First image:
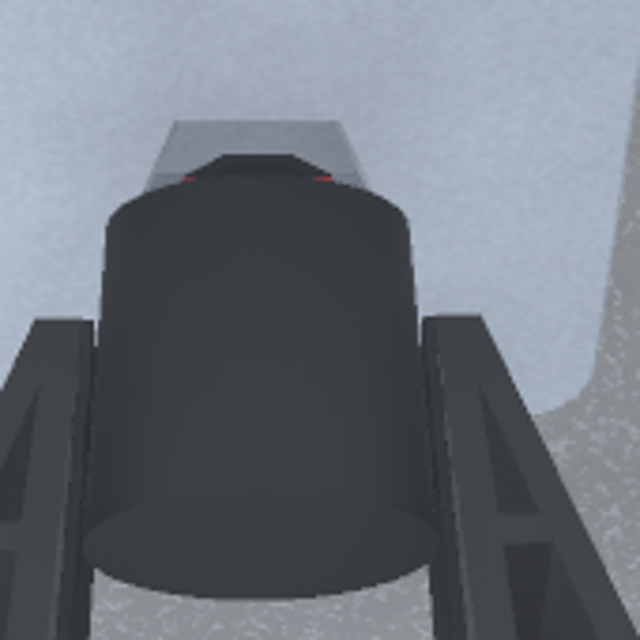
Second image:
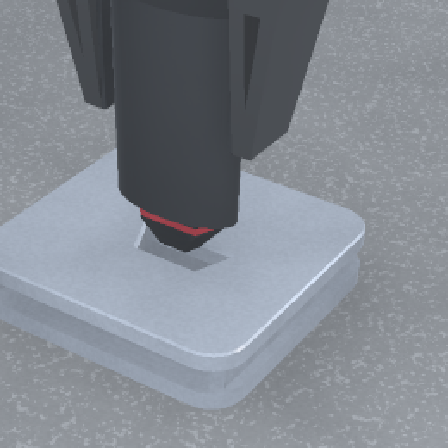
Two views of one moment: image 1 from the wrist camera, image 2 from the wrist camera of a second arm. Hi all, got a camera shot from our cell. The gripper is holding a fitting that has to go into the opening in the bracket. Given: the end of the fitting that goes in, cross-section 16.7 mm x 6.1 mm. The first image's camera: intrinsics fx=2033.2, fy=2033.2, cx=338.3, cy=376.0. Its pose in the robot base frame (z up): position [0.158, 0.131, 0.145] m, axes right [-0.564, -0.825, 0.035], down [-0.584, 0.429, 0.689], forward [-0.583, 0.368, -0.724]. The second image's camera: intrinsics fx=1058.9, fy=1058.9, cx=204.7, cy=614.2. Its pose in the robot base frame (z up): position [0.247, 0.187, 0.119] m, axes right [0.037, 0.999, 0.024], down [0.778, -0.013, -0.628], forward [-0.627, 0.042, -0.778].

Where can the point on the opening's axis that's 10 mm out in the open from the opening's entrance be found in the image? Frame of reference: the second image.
(177, 196)

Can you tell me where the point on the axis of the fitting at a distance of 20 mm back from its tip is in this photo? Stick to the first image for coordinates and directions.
(259, 331)

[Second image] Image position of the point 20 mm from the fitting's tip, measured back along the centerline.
(177, 135)

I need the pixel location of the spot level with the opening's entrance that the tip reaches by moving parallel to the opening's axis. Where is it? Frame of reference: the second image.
(177, 247)

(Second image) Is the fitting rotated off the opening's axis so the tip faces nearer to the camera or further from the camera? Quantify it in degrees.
0.0°

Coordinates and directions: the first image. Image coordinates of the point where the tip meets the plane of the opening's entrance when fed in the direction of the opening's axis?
(257, 162)

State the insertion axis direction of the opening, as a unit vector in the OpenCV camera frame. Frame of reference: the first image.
[-0.03, -0.69, 0.72]

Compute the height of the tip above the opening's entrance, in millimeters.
0.8 mm

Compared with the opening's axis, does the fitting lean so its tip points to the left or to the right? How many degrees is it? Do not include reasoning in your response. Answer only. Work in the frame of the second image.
0.0°

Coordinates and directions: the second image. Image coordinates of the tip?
(177, 244)

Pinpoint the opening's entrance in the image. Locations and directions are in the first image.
(257, 162)

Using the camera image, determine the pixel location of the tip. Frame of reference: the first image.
(257, 168)

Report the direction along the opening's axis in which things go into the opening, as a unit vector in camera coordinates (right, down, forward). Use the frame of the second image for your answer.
[-0.02, 0.63, 0.78]

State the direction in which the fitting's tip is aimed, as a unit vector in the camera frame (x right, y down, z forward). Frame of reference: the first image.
[-0.03, -0.69, 0.72]

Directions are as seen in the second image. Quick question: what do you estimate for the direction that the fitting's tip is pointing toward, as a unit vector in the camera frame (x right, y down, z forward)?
[-0.02, 0.63, 0.78]

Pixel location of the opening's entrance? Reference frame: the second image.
(177, 247)
